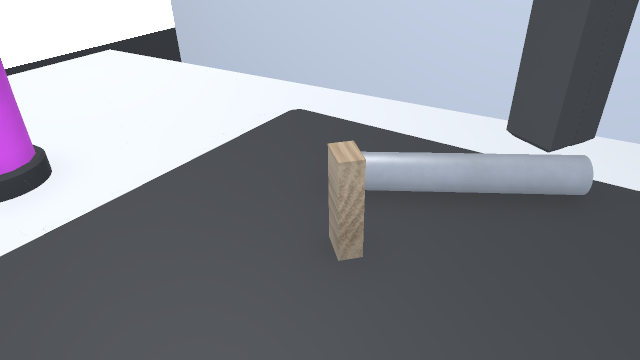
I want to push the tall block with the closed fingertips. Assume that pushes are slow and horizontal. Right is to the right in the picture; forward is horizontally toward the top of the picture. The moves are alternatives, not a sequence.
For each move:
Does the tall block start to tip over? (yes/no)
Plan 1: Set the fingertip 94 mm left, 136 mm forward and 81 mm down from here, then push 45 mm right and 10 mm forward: yes
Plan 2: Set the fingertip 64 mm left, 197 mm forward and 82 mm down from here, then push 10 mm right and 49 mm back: yes
